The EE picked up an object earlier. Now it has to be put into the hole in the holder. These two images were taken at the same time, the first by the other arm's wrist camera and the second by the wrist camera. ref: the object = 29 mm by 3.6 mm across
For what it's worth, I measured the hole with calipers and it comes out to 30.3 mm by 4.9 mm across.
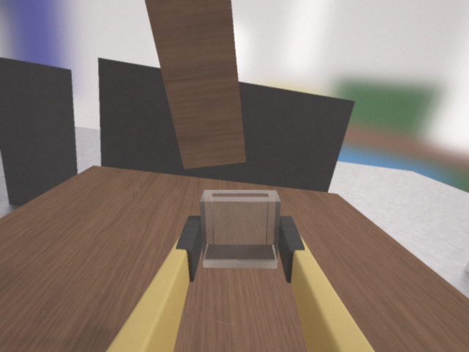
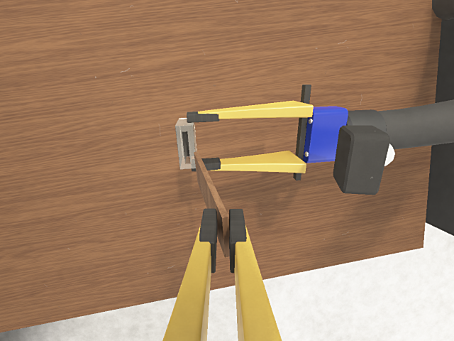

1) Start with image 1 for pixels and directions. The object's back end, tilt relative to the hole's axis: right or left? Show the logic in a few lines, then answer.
Tip at (215, 164)
50 mm back along its center line: (195, 42)
If it were straight, that would be at (211, 44)
The difference has a component of 13.5 px left
At about 2.59 px/mm, that's 13.5 / 2.59 = 5.2 mm
Its back end leans asin(5.2 / 50) = 6° that way, so its tip points right
Answer: left

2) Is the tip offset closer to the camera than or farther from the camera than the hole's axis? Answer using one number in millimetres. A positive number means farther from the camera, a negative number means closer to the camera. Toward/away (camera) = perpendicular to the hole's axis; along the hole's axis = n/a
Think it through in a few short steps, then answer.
Image 1: tip at (215, 164), hole at (239, 195)
Image 2: tip at (197, 167), hole at (186, 148)
Let g be the gap along the axis, d the offset away from image 1's camera, and s the offset to the right in image 1
s ≈ -12.1 mm
In image 1 it looks 14.4 mm out along the axis: 0.92 g + 0.38 d + 0.02 s = 14.4
In image 2 it looks 12.6 mm across the axis (right is positive): -0.95 d - 0.32 s = 12.6
Solving: g = 19.7 mm, d = -9.2 mm
Answer: -9.2

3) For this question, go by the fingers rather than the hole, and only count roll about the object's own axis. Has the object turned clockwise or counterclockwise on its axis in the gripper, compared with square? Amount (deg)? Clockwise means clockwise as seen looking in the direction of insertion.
4° counterclockwise

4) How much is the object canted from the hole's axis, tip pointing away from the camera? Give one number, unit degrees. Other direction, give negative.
10
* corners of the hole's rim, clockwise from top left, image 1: (212, 193), (267, 193), (268, 197), (211, 196)
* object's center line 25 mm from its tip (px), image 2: (203, 181)
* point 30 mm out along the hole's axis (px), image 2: (184, 159)
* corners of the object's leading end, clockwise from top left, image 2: (193, 152), (198, 151), (201, 181), (197, 182)
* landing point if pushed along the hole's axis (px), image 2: (198, 159)
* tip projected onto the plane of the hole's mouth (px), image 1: (216, 202)

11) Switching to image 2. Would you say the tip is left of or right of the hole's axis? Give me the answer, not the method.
right

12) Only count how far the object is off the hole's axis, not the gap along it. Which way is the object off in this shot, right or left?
It's off to the right.
